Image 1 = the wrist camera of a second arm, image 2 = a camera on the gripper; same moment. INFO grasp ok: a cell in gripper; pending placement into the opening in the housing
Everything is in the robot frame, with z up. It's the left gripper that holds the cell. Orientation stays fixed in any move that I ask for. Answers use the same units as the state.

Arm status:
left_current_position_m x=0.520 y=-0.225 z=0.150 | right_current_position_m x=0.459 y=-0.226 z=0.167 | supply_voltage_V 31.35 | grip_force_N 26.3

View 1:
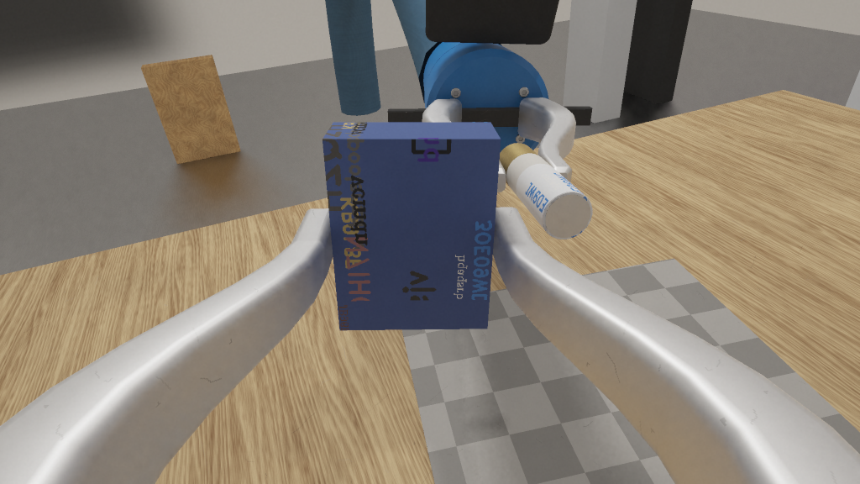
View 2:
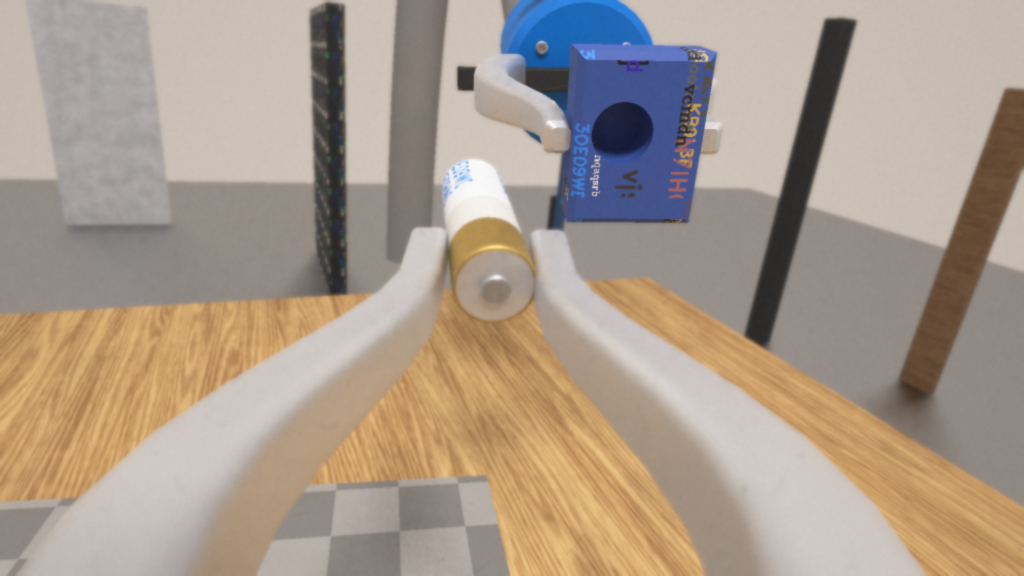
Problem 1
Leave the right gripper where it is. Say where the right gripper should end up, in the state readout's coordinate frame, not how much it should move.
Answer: x=0.459 y=-0.226 z=0.167
